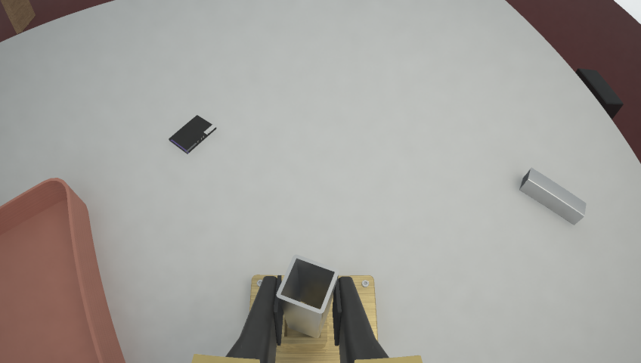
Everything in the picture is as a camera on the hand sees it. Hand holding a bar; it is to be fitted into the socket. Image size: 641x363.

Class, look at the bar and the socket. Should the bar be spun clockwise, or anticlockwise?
anticlockwise

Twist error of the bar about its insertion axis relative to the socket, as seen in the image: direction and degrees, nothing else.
clockwise 21°

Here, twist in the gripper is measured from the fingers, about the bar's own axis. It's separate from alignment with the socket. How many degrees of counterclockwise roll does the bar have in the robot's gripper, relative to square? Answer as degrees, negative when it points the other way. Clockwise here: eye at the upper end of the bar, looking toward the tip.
-21

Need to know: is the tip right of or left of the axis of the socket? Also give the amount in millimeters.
3.2 mm right

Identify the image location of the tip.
[308, 318]

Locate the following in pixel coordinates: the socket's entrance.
[301, 319]

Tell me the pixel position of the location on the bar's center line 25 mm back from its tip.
[308, 306]

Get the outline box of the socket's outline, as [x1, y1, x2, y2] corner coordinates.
[284, 303, 319, 336]

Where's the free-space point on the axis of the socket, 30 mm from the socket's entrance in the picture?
[300, 305]

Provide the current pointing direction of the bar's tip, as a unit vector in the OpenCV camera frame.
[-0.03, 0.56, 0.83]

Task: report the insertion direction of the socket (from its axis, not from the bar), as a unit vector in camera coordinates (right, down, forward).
[-0.03, 0.56, 0.83]

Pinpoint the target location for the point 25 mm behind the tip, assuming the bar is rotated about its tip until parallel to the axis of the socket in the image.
[308, 306]

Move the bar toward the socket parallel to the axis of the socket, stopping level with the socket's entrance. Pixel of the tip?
[308, 320]
